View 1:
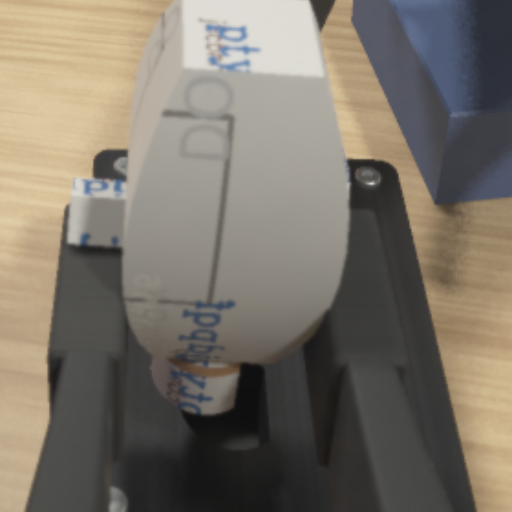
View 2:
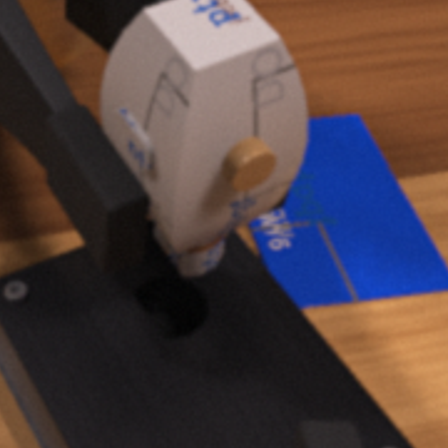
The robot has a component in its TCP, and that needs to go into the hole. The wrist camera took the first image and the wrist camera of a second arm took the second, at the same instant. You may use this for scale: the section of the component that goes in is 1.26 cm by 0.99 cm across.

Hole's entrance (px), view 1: [233, 401]
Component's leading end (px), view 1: [201, 374]
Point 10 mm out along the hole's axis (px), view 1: [240, 353]
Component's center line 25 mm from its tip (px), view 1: [222, 224]
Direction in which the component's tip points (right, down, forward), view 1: [-0.06, 0.83, 0.55]
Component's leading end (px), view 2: [186, 249]
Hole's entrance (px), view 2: [168, 306]
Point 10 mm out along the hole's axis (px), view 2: [171, 271]
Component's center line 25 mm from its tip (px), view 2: [196, 152]
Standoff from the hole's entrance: 9.9 mm
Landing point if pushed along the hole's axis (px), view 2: [182, 284]
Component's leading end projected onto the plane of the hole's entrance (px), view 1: [196, 422]
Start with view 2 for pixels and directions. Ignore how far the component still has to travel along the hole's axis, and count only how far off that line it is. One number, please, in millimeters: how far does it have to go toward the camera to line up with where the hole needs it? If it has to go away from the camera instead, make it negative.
+5.6 mm
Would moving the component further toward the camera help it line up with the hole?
Yes
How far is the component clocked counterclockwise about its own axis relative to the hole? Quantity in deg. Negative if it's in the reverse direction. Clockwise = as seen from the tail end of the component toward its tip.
0
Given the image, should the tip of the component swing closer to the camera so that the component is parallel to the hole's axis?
Yes
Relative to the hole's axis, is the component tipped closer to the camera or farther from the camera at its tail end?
Closer
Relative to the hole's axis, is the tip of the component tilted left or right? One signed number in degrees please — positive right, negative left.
0
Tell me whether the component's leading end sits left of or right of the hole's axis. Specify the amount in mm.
2.2 mm right
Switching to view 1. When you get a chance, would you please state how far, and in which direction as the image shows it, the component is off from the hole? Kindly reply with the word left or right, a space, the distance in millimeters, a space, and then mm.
left 4.4 mm
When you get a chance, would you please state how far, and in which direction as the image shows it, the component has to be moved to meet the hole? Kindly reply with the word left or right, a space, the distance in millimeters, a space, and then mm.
right 4.4 mm
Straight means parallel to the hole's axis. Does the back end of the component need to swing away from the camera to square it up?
No
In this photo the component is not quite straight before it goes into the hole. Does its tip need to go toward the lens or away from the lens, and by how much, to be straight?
Away from the lens, 3°
